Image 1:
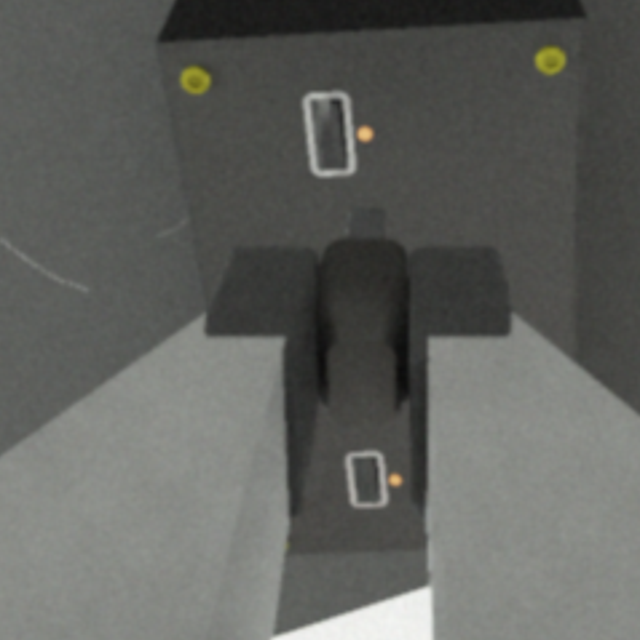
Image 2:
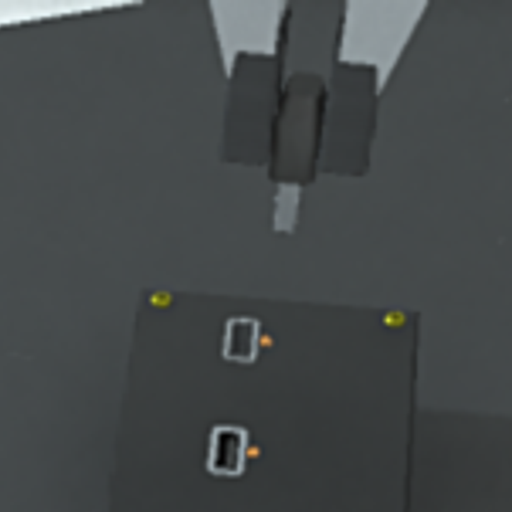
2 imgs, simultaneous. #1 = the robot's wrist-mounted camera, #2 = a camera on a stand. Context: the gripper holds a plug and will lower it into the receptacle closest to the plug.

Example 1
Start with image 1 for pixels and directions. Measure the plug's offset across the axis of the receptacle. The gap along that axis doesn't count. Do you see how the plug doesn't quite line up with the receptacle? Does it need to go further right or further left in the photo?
It needs to go further left.
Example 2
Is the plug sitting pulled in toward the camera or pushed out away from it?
Pulled in toward the camera, 1.8 mm.
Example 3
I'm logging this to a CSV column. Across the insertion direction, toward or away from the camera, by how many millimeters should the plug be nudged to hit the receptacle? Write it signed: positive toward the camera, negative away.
-1.8
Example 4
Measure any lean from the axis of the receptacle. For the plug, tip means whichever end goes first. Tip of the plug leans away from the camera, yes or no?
Yes
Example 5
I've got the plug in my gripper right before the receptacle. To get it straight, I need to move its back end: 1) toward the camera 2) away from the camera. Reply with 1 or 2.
2
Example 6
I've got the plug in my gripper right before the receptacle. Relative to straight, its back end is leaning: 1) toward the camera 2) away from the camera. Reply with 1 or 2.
1
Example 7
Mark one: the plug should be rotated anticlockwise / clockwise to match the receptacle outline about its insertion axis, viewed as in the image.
anticlockwise
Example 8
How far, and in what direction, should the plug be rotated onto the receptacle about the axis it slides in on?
3 degrees counterclockwise
